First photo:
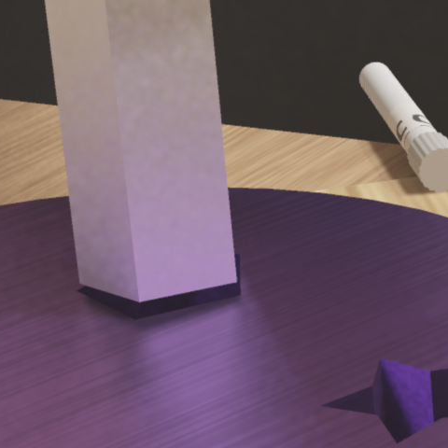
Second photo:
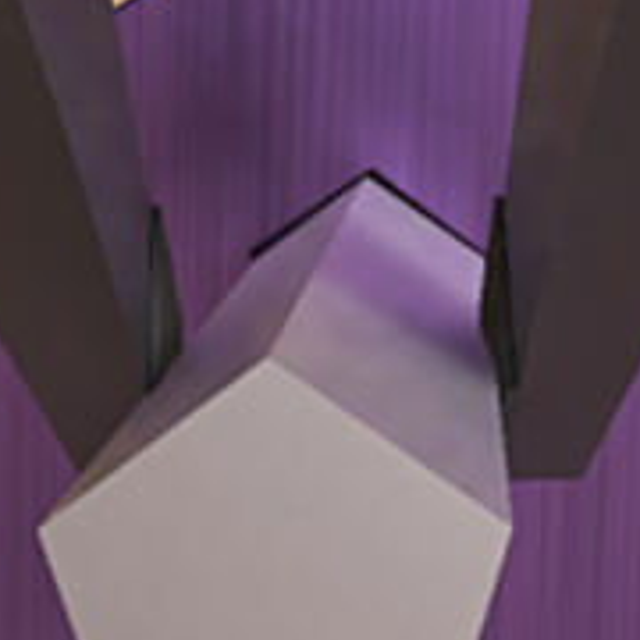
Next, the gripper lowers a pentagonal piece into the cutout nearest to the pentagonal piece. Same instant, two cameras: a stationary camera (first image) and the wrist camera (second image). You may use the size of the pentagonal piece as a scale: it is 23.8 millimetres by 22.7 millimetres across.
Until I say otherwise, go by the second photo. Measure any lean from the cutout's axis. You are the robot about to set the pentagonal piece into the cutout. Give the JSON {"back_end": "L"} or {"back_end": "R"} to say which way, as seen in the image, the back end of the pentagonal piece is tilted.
{"back_end": "L"}

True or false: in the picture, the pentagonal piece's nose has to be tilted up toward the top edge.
True

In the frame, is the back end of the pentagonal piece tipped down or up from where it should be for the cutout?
up

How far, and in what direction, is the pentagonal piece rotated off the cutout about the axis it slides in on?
3.3 degrees counterclockwise

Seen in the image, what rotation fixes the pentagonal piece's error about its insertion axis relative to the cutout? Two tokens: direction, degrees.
clockwise 3.3

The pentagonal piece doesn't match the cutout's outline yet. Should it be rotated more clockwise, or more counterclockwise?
It should be rotated more clockwise.
